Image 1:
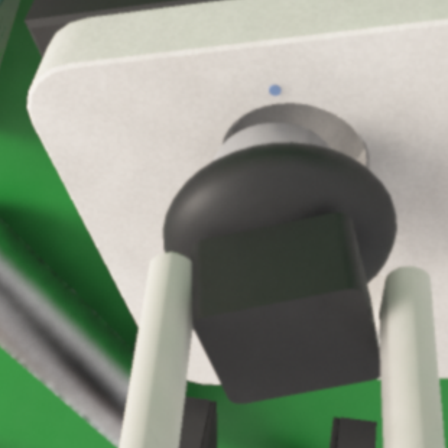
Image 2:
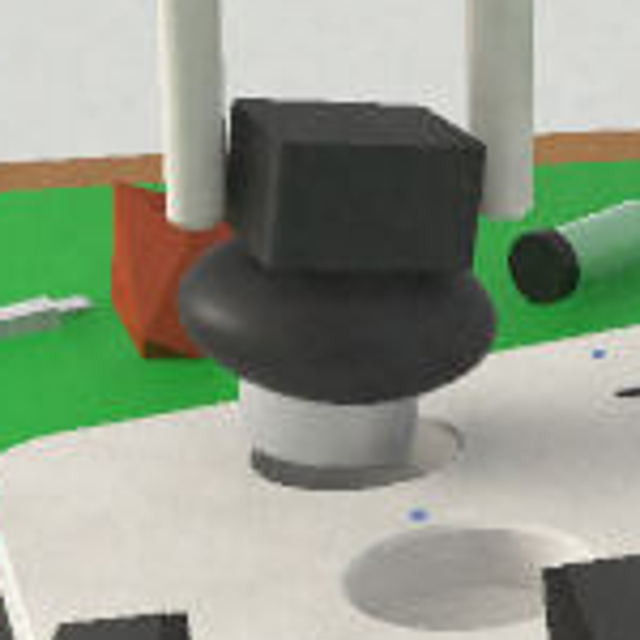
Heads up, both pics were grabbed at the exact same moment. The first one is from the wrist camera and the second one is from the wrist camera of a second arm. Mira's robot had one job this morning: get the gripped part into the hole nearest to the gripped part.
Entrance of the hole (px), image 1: [295, 160]
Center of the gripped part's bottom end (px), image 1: [272, 166]
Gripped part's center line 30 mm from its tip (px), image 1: [288, 310]
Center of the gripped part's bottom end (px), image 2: [325, 435]
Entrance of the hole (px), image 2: [356, 448]
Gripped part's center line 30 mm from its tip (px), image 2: [349, 183]
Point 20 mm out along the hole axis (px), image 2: [340, 284]
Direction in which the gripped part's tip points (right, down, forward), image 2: [-0.10, 0.96, 0.26]
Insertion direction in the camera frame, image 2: [0.09, 0.96, 0.26]
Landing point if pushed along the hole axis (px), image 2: [326, 451]
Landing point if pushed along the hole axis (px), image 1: [274, 158]

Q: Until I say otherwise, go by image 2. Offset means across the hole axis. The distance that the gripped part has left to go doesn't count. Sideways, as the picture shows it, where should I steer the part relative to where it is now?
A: Further right

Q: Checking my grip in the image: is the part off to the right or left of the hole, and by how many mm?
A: Left, 3.5 mm

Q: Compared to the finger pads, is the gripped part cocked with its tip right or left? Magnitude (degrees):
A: Left, 6.7°

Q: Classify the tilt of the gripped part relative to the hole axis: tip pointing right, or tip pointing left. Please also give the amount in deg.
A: Left, 10.8°

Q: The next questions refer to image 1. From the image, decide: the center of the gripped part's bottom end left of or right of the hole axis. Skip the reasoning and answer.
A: Left

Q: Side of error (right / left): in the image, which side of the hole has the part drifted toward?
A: Left

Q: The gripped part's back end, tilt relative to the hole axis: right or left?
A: Right

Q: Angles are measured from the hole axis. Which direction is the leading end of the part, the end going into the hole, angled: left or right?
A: left
